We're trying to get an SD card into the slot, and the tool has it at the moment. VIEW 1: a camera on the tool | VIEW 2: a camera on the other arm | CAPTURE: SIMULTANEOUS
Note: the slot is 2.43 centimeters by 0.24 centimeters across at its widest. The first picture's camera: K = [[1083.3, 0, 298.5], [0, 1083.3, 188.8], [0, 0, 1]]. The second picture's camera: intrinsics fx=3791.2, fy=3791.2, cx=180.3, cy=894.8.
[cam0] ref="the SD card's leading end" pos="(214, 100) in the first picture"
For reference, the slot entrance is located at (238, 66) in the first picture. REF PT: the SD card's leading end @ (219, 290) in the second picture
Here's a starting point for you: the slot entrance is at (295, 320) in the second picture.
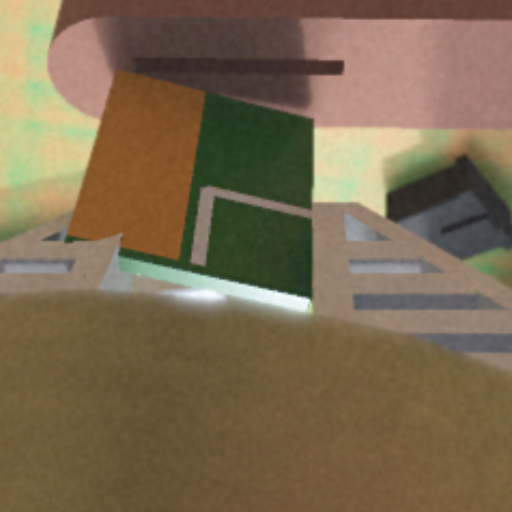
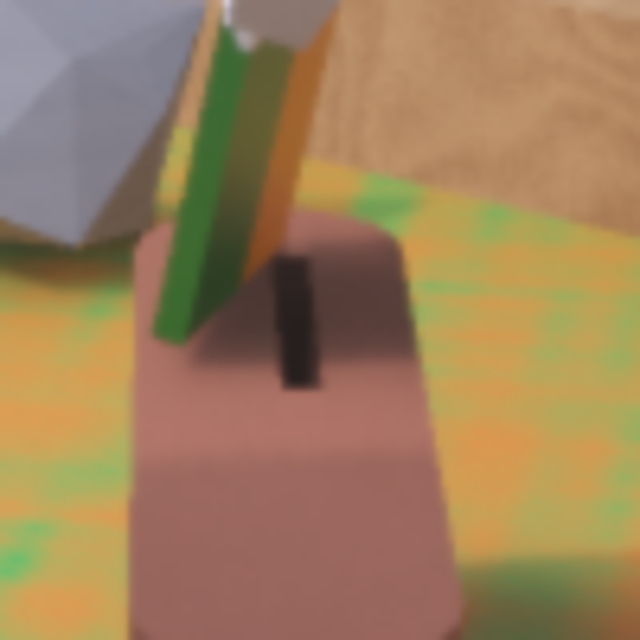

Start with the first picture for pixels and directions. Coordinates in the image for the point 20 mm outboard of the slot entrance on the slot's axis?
(227, 197)

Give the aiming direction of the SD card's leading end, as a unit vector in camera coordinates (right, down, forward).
[0.01, -0.59, 0.80]

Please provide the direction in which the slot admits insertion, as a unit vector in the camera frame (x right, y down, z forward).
[0.02, -0.75, 0.66]

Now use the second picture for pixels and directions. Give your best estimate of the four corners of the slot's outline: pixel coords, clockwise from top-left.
(271, 257), (309, 256), (322, 389), (280, 389)

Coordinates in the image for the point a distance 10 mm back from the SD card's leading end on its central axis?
(254, 135)

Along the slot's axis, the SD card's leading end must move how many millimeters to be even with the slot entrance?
0.9 mm

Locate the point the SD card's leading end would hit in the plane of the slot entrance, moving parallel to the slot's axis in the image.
(219, 304)

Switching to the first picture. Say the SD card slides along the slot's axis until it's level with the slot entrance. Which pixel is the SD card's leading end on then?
(214, 95)

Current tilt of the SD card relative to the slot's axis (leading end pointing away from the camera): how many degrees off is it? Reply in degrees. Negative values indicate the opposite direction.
12

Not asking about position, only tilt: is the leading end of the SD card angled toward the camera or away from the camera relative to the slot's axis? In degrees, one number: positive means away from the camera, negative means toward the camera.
12

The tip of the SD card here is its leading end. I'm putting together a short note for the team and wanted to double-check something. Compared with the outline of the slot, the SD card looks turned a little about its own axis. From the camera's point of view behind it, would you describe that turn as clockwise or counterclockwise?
Clockwise

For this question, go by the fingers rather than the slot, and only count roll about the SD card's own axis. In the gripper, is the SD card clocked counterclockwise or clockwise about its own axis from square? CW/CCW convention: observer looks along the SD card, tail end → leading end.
Clockwise

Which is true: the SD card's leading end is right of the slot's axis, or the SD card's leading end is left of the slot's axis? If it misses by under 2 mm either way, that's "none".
Left

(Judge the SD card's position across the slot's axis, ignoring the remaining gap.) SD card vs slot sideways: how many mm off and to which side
2.4 mm, left

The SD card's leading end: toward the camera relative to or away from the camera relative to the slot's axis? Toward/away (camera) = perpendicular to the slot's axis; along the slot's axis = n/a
Away

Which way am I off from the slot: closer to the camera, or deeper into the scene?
Deeper into the scene.

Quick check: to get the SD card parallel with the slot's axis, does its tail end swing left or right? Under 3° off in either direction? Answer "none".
none

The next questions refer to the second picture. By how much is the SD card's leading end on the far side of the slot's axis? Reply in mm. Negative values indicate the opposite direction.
2.9
